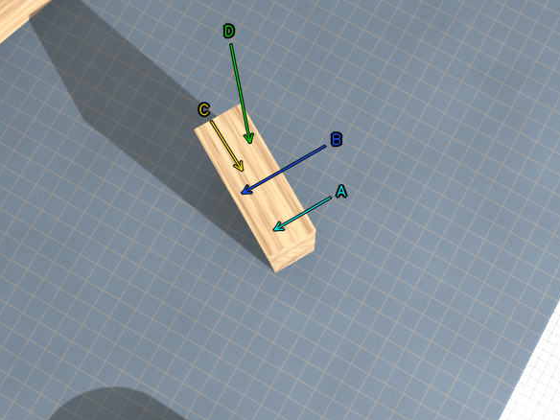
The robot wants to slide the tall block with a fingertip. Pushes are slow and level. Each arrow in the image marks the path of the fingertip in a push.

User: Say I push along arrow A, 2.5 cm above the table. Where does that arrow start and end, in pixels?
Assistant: From [330, 197] to [274, 229]

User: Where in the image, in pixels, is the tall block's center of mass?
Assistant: [260, 196]

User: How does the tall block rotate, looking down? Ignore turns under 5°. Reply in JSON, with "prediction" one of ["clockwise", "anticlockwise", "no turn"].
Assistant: {"prediction": "clockwise"}
